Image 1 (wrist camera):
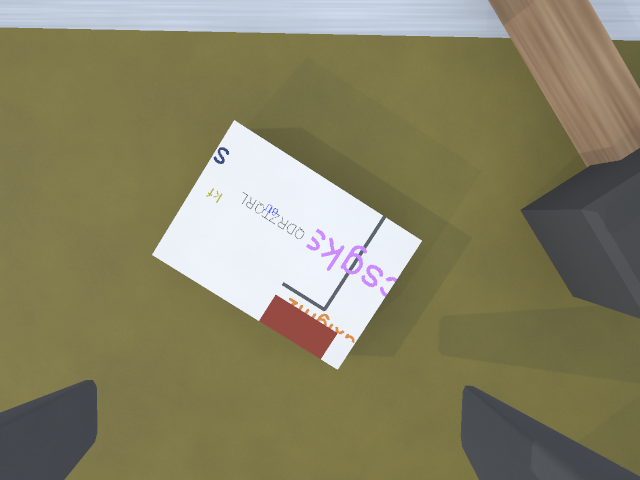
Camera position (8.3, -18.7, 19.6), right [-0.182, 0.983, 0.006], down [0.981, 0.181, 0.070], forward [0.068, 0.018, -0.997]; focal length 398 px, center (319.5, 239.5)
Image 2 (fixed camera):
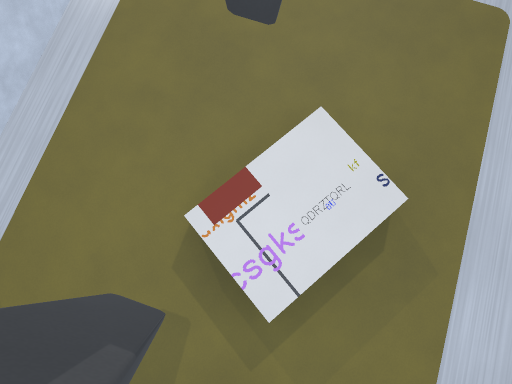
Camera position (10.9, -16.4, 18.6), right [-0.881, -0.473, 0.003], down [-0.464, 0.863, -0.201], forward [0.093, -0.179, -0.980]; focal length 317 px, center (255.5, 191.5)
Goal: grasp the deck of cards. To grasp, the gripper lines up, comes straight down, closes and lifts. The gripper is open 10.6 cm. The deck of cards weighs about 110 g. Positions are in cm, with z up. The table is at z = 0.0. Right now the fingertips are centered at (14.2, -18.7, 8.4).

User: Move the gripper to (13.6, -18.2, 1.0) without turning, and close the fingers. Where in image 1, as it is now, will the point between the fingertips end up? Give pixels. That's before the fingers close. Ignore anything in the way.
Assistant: (306, 323)

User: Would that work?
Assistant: No

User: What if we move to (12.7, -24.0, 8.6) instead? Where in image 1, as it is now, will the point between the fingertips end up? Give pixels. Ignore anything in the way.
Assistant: (103, 332)

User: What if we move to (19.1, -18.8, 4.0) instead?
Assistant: (267, 471)
